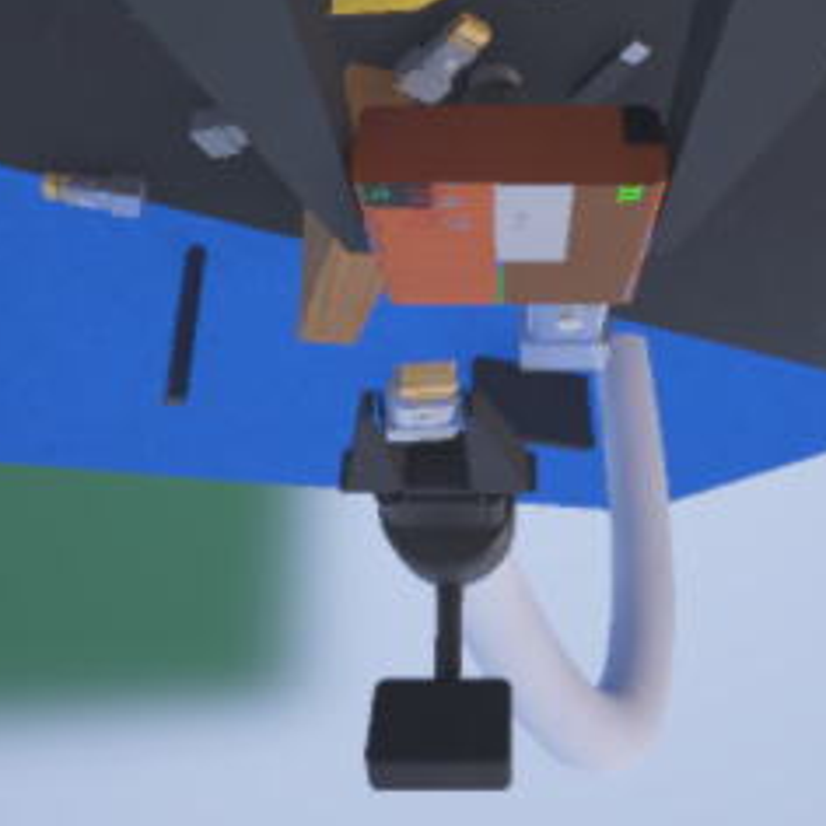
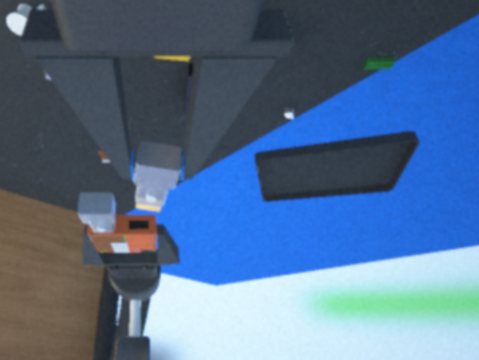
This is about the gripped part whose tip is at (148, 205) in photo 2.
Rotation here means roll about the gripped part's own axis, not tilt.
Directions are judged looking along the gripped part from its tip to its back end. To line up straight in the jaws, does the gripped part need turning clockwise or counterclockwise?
Clockwise
